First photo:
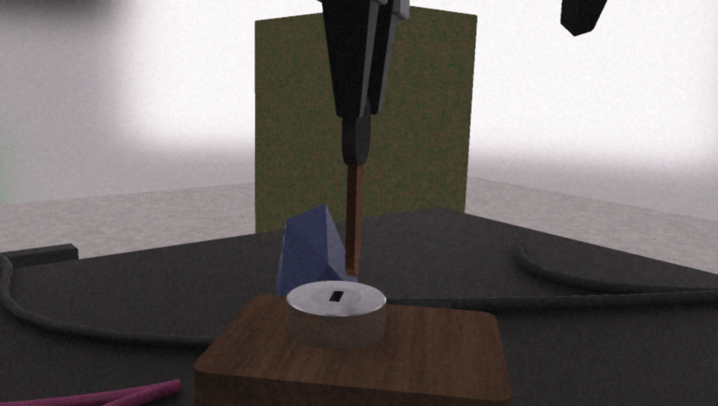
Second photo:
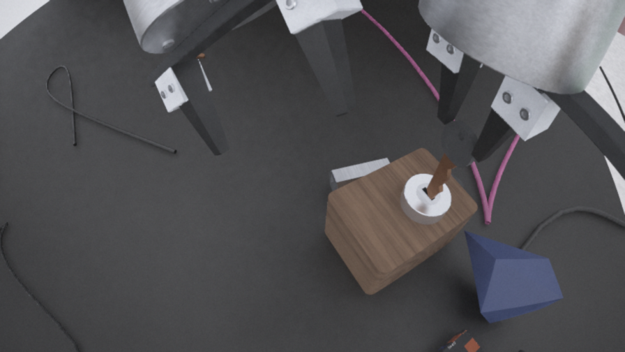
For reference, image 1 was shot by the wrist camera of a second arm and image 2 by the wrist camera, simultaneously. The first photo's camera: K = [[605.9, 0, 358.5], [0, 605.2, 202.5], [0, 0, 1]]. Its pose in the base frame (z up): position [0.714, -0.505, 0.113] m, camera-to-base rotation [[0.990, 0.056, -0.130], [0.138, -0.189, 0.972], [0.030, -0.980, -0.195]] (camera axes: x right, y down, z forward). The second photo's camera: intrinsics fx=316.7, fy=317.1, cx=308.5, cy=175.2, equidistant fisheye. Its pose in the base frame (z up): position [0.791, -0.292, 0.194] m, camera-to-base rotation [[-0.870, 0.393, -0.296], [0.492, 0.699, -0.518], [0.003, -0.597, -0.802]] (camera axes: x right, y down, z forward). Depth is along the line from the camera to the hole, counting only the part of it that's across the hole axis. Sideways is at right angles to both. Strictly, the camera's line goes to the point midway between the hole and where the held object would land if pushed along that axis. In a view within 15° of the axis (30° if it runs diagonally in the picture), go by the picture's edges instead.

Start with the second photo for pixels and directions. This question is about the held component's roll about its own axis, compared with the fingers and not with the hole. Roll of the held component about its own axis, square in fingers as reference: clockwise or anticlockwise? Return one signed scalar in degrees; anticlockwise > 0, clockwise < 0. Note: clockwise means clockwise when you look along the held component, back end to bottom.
0
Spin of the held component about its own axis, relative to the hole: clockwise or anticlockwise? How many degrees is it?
clockwise, 5°
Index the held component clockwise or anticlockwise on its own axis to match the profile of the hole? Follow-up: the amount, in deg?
anticlockwise, 5°
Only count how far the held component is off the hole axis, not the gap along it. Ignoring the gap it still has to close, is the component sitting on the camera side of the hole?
Yes
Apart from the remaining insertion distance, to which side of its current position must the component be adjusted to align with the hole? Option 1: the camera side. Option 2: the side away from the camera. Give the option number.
2
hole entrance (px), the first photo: (336, 296)
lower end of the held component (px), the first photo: (352, 274)
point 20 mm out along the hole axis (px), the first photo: (338, 229)
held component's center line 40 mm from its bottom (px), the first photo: (356, 138)
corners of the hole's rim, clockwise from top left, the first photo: (334, 290), (344, 291), (339, 302), (328, 301)
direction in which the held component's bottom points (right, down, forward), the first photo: [-0.03, 0.98, 0.19]
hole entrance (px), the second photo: (428, 193)
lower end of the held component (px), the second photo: (431, 196)
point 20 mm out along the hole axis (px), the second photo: (439, 172)
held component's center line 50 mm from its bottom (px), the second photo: (465, 131)
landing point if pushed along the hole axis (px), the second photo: (428, 202)
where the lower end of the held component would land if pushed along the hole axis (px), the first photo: (352, 292)
